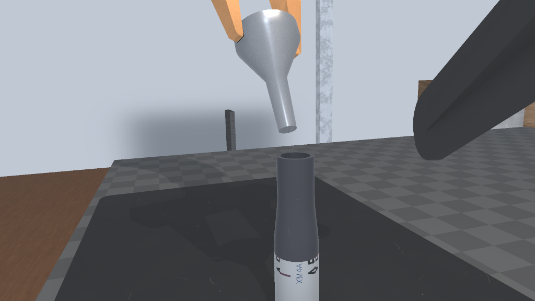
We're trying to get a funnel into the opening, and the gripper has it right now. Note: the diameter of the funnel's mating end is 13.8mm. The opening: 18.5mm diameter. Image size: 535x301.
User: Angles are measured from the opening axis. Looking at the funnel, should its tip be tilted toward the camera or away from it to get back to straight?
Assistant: away
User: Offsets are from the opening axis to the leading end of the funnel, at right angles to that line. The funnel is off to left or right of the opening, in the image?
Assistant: Left
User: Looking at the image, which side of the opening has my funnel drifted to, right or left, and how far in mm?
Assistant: Left, 4.4 mm
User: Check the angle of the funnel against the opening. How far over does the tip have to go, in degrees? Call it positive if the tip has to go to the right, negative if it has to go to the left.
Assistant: -12°
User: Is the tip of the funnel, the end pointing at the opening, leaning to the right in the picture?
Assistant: Yes
